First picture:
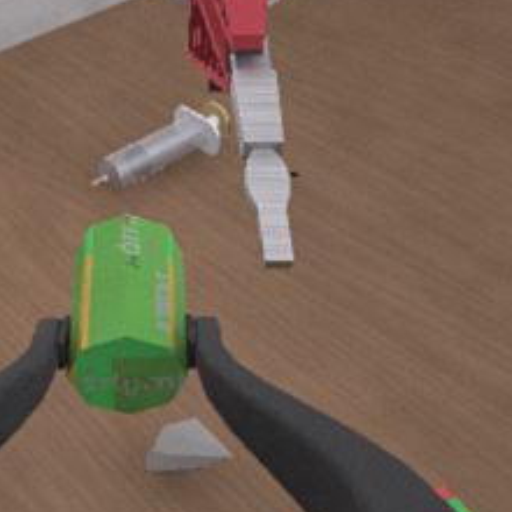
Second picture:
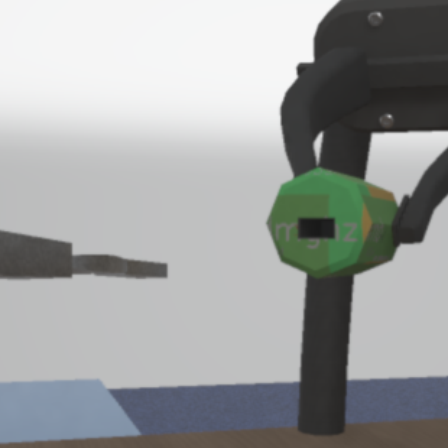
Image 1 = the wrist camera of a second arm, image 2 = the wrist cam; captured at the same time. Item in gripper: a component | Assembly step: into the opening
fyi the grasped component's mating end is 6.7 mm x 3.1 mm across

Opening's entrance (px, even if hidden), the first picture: (128, 254)

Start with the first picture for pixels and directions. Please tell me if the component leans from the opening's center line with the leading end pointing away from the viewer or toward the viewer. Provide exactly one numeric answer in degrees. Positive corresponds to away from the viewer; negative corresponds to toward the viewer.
4

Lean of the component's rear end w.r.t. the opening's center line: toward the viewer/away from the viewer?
Toward
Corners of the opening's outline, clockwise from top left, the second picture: (299, 218), (334, 218), (333, 238), (299, 238)
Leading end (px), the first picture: (278, 264)
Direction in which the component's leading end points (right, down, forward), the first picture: [0.00, 0.76, -0.65]
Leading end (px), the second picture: (153, 271)

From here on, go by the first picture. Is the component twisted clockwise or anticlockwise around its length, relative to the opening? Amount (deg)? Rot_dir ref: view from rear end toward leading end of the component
2° anticlockwise
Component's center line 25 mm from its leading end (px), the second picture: (93, 265)
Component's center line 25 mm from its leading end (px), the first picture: (268, 191)
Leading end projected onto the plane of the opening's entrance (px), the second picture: (166, 270)

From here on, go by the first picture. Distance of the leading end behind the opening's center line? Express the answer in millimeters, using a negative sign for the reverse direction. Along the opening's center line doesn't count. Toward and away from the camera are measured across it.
12.2

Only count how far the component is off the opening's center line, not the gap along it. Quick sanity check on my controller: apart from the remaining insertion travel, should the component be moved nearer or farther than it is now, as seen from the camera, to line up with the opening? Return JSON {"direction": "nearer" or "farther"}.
{"direction": "nearer"}
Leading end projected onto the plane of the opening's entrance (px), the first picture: (281, 282)
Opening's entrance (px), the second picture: (316, 228)

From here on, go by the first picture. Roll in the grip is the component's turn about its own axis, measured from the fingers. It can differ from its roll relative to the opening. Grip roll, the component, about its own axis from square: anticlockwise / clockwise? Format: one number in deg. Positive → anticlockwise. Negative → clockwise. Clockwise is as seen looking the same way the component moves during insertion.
2

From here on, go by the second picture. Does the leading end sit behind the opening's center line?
Yes

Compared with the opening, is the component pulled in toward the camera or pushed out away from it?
Pushed out
